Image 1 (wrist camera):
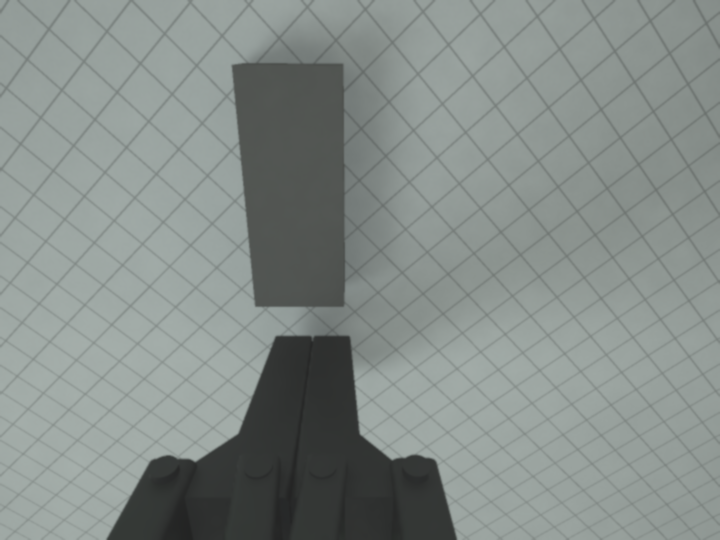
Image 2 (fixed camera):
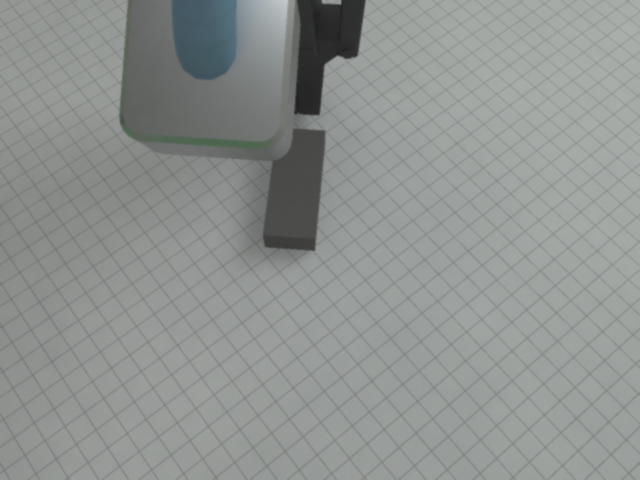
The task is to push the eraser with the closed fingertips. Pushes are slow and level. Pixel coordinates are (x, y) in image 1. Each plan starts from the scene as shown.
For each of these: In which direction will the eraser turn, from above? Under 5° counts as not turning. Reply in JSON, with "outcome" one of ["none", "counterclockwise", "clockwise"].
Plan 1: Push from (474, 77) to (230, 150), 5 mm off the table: {"outcome": "counterclockwise"}
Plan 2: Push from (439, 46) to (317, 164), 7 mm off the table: {"outcome": "counterclockwise"}
